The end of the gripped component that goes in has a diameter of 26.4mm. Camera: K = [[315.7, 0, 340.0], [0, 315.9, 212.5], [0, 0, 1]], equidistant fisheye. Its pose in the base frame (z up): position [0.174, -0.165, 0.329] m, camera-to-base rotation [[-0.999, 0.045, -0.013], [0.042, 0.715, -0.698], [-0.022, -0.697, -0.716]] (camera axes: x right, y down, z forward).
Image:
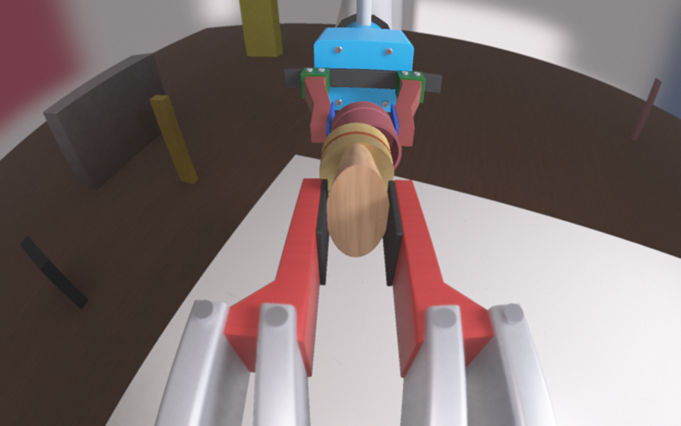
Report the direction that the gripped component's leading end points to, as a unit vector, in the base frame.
[-0.07, -1.00, -0.07]
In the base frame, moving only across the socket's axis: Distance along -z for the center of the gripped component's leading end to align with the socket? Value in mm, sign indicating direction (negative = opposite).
+4.5
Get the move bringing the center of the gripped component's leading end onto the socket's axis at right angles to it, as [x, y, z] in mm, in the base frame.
[-4.8, 0.3, -4.5]
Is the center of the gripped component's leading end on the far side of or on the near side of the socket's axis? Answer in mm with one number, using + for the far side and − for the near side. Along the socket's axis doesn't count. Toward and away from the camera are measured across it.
-5.2
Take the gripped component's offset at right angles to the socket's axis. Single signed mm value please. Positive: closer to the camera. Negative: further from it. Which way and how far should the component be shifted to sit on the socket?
-5.2
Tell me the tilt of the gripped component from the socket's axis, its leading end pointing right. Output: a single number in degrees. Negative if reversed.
+4
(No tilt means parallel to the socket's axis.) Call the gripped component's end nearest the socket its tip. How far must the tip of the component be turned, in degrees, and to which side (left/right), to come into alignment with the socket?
4 degrees, left
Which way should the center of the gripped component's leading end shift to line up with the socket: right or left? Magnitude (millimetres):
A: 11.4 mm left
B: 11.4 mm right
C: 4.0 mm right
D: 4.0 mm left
C
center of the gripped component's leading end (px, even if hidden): (356, 151)
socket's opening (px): (366, 154)
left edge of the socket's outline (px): (334, 160)
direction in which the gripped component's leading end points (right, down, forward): [0.03, -0.67, 0.74]
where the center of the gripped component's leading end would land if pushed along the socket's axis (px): (355, 145)
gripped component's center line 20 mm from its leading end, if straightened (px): (360, 181)
